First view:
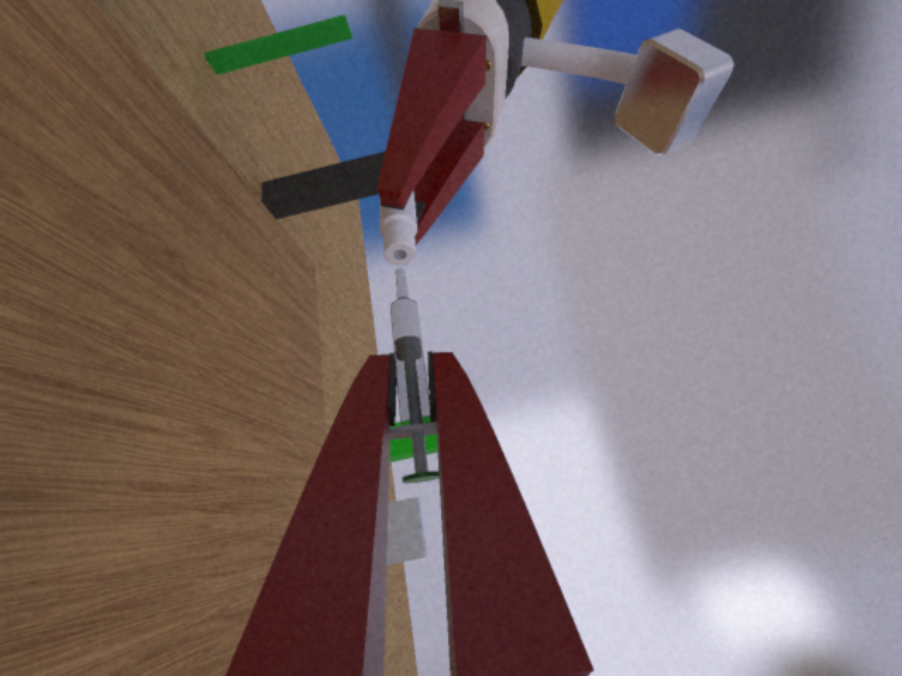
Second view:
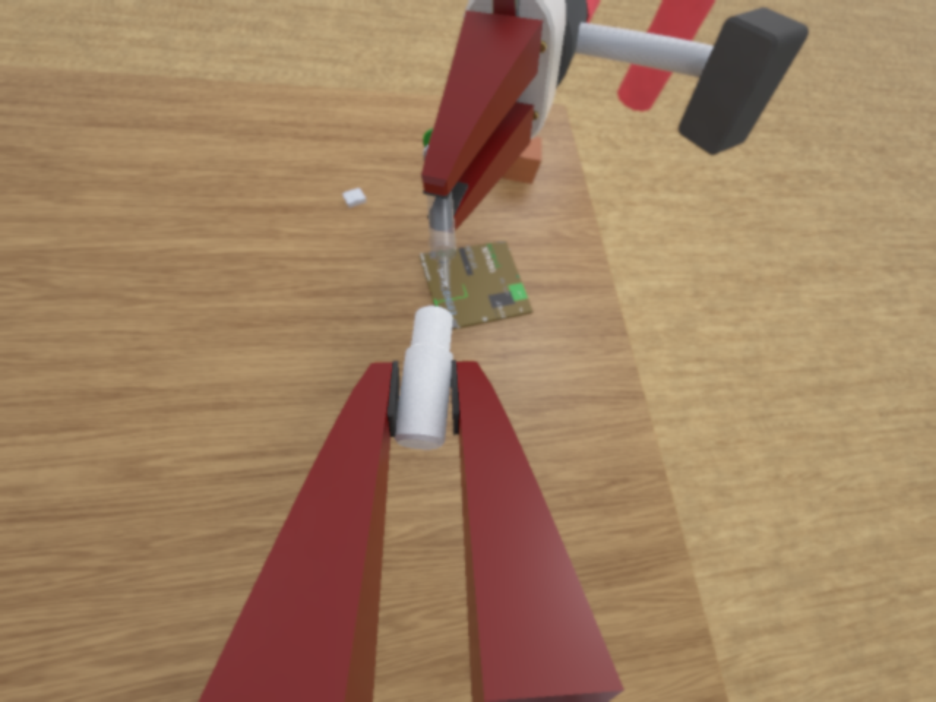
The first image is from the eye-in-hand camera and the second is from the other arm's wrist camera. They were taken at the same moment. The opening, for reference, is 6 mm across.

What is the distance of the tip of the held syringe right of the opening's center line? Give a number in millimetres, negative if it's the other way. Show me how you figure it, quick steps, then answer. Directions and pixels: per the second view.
Tip at (445, 289), opening at (434, 315)
Gap along the axis ≈ 12.1 mm
Pushed straight in, it lands at (442, 316)
Its miss has a component of 8.1 px right
Scale that way ≈ 2.69 px/mm
Offset = 8.1 / 2.69 = 3.0 mm
Final answer: 3.0

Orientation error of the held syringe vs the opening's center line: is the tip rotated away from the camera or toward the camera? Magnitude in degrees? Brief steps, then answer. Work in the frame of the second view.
Tip at (445, 289)
30 mm back along its center line: (441, 227)
If it were straight, that would be at (451, 229)
The difference has a component of 0.9 px toward the camera
At about 1.66 px/mm, that's 0.9 / 1.66 = 0.5 mm
Its rear end leans asin(0.5 / 30) = 1° that way, so its tip points away from the camera
Final answer: away, 1°

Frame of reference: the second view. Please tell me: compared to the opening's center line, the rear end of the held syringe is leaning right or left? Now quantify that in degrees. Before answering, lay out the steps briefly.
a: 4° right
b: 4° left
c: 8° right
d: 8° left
Tip at (445, 289)
30 mm back along its center line: (441, 227)
If it were straight, that would be at (451, 229)
The difference has a component of 10.5 px left
At about 2.41 px/mm, that's 10.5 / 2.41 = 4.4 mm
Its rear end leans asin(4.4 / 30) = 8° that way, so its tip points right
Final answer: d

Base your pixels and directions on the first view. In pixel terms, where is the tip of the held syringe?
(400, 270)

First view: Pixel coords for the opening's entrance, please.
(400, 254)

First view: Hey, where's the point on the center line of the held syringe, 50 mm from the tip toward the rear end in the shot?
(412, 387)

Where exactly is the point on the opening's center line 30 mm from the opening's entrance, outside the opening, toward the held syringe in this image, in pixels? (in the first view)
(402, 309)

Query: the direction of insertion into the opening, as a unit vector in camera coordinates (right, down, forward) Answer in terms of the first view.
[-0.11, -0.83, 0.55]

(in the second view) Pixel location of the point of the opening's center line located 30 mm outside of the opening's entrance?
(441, 251)

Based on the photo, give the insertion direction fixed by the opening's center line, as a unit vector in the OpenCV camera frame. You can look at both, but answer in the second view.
[-0.07, 0.90, -0.43]

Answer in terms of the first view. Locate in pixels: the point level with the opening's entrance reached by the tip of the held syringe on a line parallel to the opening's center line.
(399, 249)
